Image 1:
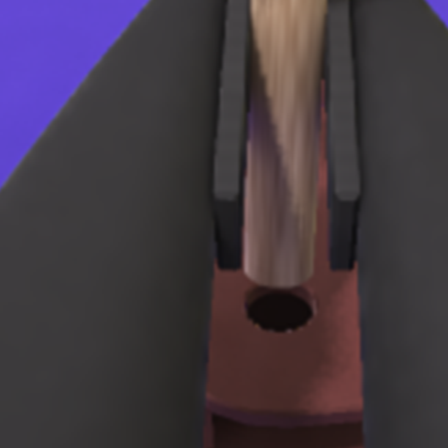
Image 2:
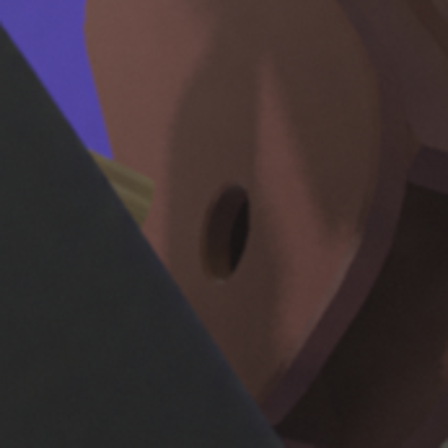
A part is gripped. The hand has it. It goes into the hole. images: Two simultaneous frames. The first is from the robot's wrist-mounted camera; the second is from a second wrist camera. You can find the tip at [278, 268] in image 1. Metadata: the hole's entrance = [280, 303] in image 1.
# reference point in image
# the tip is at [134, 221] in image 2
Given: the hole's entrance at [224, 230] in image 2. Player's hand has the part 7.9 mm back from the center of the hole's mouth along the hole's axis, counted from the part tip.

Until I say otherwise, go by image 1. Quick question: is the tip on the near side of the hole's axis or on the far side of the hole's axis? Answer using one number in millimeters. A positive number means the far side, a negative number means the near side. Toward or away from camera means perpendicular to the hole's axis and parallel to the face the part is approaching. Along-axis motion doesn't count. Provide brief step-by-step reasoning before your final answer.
Image 1: tip at [278, 268], hole at [280, 303]
Image 2: tip at [134, 221], hole at [224, 230]
Let g be the gap along the axis, d the offset away from image 1's camera, and s the offset to the right in image 1
s ≈ -0.2 mm
In image 1 it looks 3.7 mm out along the axis: 0.64 g + 0.77 d = 3.7
In image 2 it looks 6.6 mm out along the axis: 0.9 g + 0.33 d - 0.28 s = 6.6
Solving: g = 7.9 mm, d = -1.8 mm
Answer: -1.8
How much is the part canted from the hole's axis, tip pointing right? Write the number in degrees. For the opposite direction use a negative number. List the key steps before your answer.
Tip at [278, 268]
20 mm back along its center line: [285, 95]
If it were straight, that would be at [280, 123]
The difference has a component of 4.5 px right
At about 10.74 px/mm, that's 4.5 / 10.74 = 0.4 mm
Its tail end leans asin(0.4 / 20) = 1° that way, so its tip points left
Answer: -1
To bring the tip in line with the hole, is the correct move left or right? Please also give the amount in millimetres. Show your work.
Tip at [278, 268], hole at [280, 303]
Gap along the axis ≈ 7.9 mm
Pushed straight in, it lands at [278, 316]
Its miss has a component of 1.8 px left
Scale that way ≈ 9.28 px/mm
Offset = 1.8 / 9.28 = 0.2 mm
Answer: 0.2 mm right
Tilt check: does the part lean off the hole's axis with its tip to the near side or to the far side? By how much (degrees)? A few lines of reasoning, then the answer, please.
Tip at [278, 268]
20 mm back along its center line: [285, 95]
If it were straight, that would be at [280, 123]
The difference has a component of 33.7 px to the far side
At about 6.77 px/mm, that's 33.7 / 6.77 = 5.0 mm
Its tail end leans asin(5.0 / 20) = 14° that way, so its tip points to the near side
Answer: 14° to the near side
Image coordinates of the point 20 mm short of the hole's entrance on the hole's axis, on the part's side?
[282, 172]
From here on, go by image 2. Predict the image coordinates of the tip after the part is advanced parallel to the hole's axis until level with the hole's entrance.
[227, 249]
